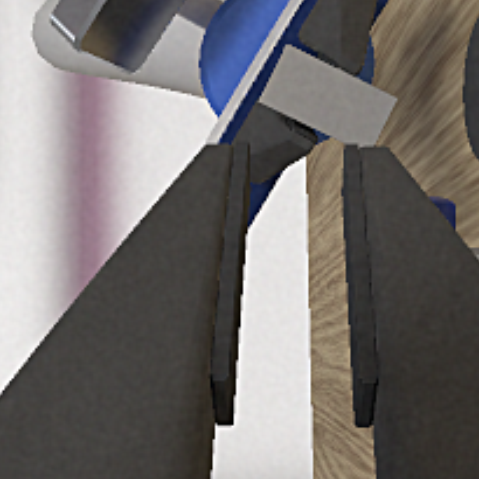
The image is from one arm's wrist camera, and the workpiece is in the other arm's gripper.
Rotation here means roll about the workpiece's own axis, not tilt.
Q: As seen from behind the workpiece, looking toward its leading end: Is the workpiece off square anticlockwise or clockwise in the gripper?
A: Clockwise
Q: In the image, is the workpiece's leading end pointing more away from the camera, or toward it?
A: Toward
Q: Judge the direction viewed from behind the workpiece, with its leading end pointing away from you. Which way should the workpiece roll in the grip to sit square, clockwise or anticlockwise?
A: Anticlockwise
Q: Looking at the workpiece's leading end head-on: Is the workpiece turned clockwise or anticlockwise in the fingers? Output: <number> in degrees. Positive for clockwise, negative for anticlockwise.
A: -5
